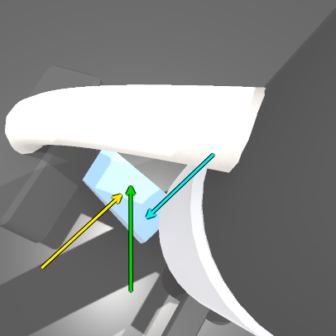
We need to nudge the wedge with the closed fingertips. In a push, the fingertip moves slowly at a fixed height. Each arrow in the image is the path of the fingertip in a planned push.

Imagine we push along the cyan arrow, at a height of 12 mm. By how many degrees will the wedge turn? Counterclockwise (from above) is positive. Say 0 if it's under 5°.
-41
